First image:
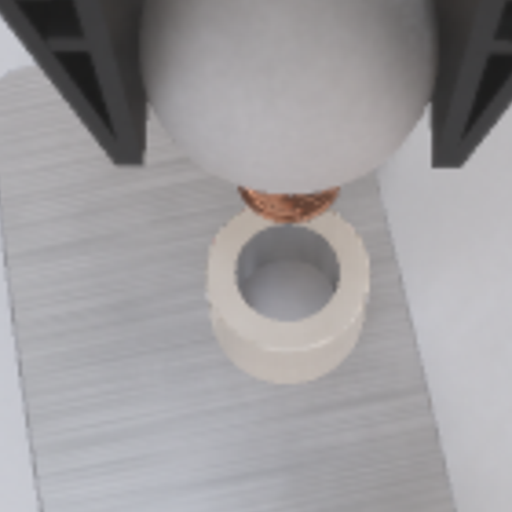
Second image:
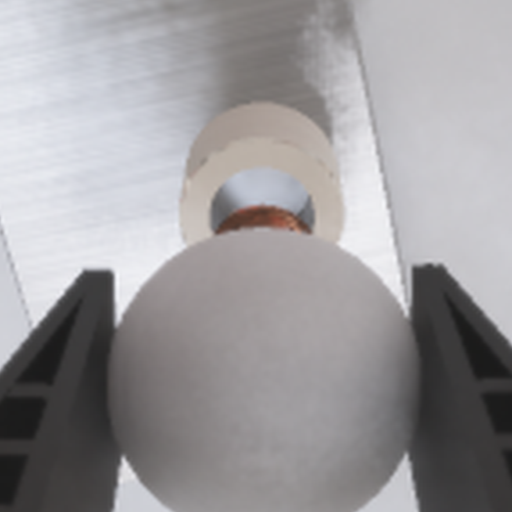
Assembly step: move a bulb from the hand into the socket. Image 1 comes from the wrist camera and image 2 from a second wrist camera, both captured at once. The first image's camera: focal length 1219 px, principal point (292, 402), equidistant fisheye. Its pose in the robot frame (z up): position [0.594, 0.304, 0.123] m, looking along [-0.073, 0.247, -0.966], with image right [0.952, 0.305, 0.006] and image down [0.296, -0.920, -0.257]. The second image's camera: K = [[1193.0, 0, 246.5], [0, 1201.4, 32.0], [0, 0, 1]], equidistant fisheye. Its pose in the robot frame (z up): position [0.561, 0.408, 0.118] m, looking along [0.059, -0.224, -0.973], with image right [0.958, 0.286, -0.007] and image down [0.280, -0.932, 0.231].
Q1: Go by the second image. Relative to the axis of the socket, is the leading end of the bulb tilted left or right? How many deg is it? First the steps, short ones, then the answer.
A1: Leading end at (262, 253)
30 mm back along its center line: (264, 398)
If it were straight, that would be at (264, 398)
The difference has a component of 0.0 px left
At about 12.01 px/mm, that's 0.0 / 12.01 = 0.0 mm
Its back end leans asin(0.0 / 30) = 0° that way
Answer: 0°
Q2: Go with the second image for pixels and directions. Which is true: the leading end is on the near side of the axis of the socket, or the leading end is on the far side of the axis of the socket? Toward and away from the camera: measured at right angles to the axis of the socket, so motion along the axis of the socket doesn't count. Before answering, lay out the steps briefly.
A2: The second image: leading end at (262, 253), socket at (261, 217)
The first image: leading end at (288, 177), socket at (287, 271)
Let g be the gap along the axis, d the offset away from the second image's camera, and s the offset to the right in the second image
s ≈ 0.1 mm
In the second image it looks 3.8 mm out along the axis: 0.38 g + 0.93 d = 3.8
In the first image it looks 10.4 mm out along the axis: 0.36 g - 0.93 d = 10.4
Solving: g = 19.2 mm, d = -3.8 mm
Answer: near side
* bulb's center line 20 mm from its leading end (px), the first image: (289, 87)
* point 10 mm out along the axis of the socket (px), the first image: (287, 241)
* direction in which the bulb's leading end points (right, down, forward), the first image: [-0.01, 0.26, 0.97]
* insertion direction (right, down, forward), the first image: [-0.01, 0.26, 0.97]
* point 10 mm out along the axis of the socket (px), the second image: (262, 250)
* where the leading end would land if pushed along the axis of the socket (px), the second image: (262, 188)
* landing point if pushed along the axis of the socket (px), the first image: (288, 243)
